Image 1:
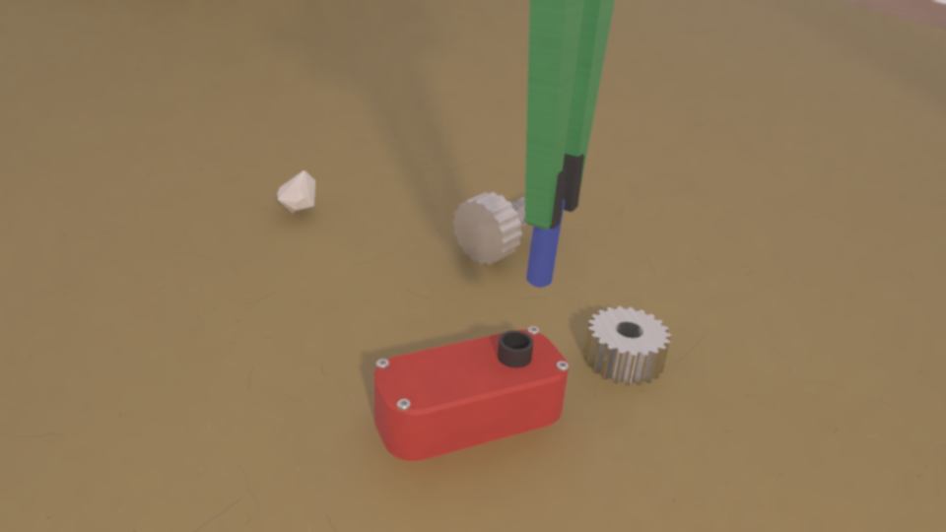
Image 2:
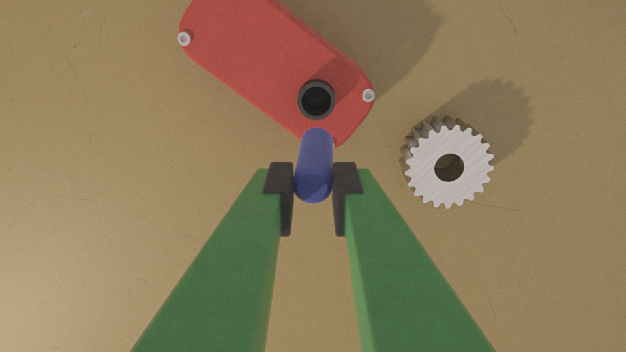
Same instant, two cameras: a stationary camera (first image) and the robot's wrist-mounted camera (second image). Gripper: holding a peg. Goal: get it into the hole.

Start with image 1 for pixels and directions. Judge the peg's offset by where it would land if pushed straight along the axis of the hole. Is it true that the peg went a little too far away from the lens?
No
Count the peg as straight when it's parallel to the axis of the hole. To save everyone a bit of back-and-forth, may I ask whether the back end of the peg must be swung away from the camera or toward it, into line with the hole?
Away
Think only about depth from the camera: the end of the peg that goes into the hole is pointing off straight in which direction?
Away from the camera
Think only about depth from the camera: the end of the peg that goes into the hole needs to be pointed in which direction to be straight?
Toward the camera
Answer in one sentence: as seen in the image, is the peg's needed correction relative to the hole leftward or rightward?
Its needed correction is leftward.
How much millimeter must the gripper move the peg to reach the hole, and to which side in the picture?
6.3 mm to the left
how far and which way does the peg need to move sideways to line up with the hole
6.3 mm left
